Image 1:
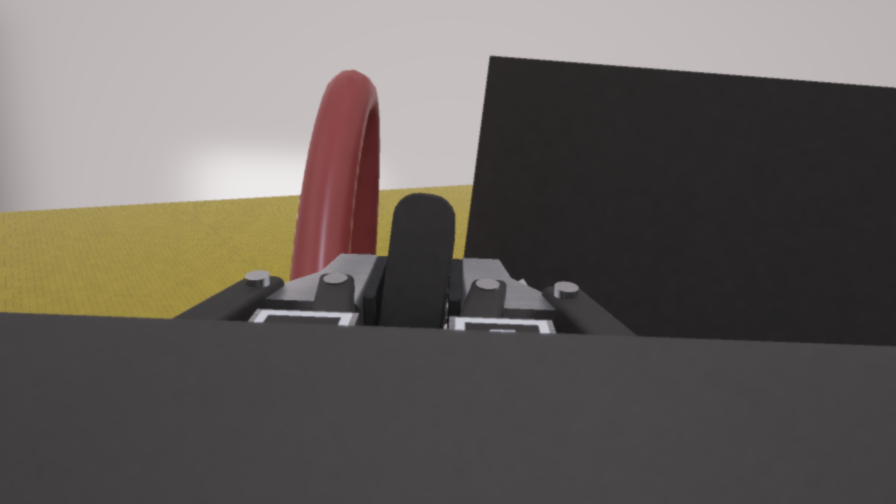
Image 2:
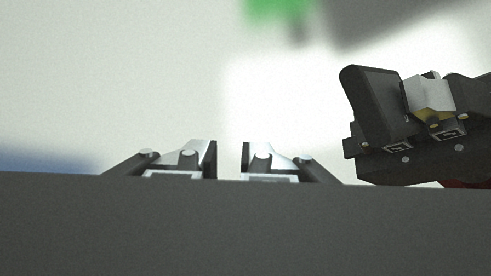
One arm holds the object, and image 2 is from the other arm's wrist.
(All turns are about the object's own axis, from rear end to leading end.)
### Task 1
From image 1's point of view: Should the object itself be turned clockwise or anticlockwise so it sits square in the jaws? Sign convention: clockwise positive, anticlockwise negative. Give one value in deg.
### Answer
-5.0
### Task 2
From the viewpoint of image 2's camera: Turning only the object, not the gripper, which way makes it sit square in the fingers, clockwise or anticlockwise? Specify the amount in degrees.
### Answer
Clockwise, 5.0 deg
